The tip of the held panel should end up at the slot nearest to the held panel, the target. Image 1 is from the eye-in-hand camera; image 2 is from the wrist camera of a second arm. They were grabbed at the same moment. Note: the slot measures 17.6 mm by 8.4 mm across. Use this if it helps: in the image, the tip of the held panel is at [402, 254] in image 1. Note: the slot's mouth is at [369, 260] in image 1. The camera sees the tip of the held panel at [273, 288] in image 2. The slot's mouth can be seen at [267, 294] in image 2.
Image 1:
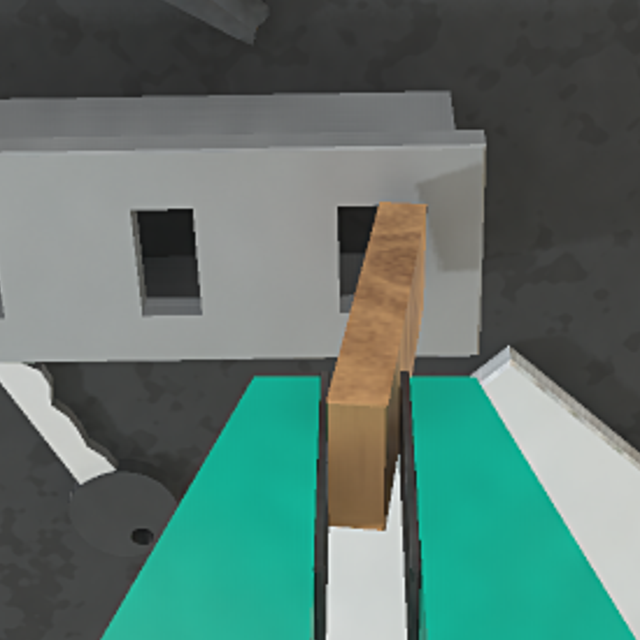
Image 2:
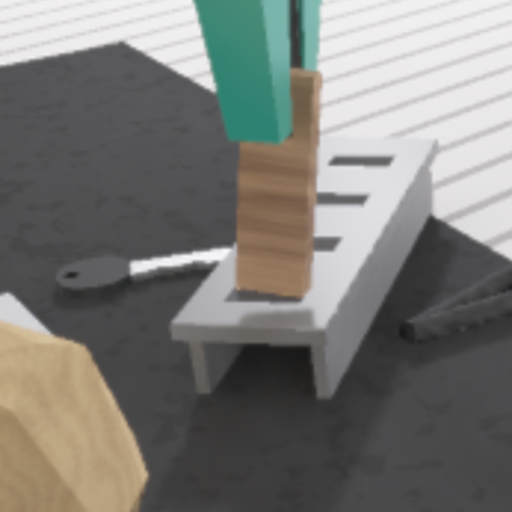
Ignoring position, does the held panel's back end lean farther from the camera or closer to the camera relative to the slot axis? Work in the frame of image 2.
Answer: Farther

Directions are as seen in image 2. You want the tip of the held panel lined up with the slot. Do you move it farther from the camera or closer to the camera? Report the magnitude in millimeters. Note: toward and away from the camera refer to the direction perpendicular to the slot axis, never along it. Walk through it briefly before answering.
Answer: Image 2: tip at [273, 288], slot at [267, 294]
Image 1: tip at [402, 254], slot at [369, 260]
Let g be the gap along the axis, d the offset away from image 2's camera, and s the offset to the right in image 2
s ≈ 1.4 mm
In image 2 it looks 1.0 mm out along the axis: 0.9 g + 0.43 d = 1.0
In image 1 it looks 4.4 mm across the axis (right is positive): -0.93 d - 0.36 s = 4.4
Solving: g = 3.6 mm, d = -5.3 mm
=> Farther, 5.3 mm

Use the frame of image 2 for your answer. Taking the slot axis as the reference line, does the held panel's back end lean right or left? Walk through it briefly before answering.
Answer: Tip at [273, 288]
30 mm back along its center line: [279, 158]
If it were straight, that would be at [255, 161]
The difference has a component of 23.6 px right
At about 4.81 px/mm, that's 23.6 / 4.81 = 4.9 mm
Its back end leans asin(4.9 / 30) = 9° that way, so its tip points left
=> Right

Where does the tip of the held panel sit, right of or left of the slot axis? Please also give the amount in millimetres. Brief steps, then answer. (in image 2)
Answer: Tip at [273, 288], slot at [267, 294]
Gap along the axis ≈ 3.6 mm
Pushed straight in, it lands at [275, 303]
Its miss has a component of 6.6 px right
Scale that way ≈ 4.58 px/mm
Offset = 6.6 / 4.58 = 1.4 mm
=> Right, 1.4 mm

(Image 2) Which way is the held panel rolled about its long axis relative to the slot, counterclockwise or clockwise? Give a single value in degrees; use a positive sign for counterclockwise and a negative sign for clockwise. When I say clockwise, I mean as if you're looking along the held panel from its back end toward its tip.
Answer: -1
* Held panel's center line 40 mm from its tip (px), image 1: [366, 418]
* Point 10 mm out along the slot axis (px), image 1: [370, 302]
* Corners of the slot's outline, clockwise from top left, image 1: [337, 206], [399, 205], [400, 311], [340, 312]
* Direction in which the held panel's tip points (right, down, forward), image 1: [0.13, -0.39, 0.91]
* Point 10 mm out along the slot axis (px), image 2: [261, 253]
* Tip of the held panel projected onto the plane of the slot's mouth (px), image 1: [401, 240]

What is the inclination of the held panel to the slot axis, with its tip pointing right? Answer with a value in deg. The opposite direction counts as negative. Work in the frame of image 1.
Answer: 7

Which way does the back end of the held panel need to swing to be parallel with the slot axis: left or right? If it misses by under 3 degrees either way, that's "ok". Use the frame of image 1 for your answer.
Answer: Right
